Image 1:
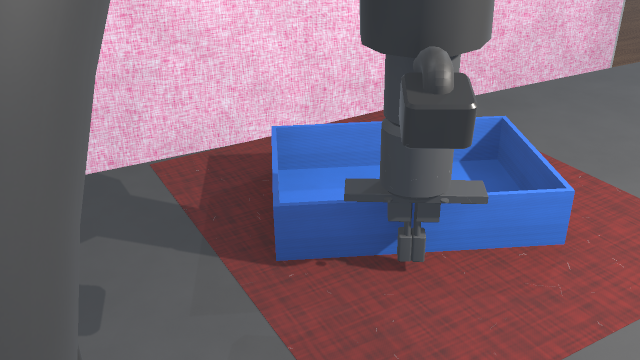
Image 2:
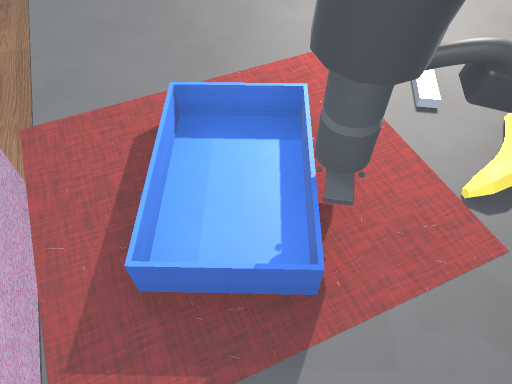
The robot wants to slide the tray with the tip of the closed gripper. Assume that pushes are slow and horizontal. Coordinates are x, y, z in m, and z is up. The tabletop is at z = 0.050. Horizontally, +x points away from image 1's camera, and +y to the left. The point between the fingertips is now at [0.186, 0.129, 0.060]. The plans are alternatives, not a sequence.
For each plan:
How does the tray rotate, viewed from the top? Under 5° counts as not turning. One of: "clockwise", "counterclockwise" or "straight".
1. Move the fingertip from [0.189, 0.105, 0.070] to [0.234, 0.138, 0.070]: clockwise
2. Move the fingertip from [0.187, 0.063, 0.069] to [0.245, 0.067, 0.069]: counterclockwise
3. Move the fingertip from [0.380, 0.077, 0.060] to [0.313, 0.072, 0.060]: clockwise
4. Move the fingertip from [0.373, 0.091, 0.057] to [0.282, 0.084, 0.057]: clockwise
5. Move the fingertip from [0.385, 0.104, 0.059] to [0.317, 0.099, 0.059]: clockwise
